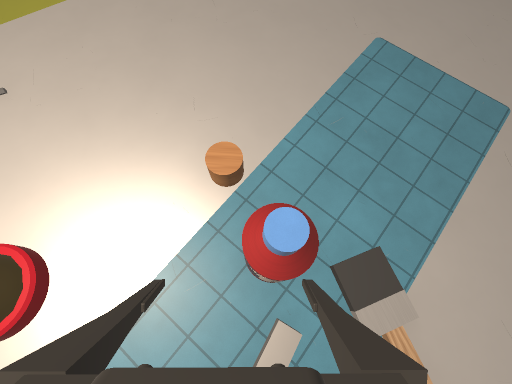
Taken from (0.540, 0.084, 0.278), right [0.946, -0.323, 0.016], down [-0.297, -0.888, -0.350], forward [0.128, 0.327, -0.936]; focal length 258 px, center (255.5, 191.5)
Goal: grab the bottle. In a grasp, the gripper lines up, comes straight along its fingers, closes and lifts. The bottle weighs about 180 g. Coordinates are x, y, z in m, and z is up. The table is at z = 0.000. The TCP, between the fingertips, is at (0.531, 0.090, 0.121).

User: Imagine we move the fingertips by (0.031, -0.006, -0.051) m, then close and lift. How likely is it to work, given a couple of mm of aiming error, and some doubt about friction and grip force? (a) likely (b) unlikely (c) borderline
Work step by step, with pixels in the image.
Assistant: Open fingertips: (228, 277) and (330, 277)
Their height above the table: 0.070 m
Way in: clear.
The fingers overlap it by 0.009 m from their tips.
They only catch its edge, so the first finger pushes it aside.
Answer: b

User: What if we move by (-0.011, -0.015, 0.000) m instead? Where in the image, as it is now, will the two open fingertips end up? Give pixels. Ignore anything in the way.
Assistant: (150, 317) and (293, 317)

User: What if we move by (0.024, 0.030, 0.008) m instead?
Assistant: (190, 216) and (322, 217)
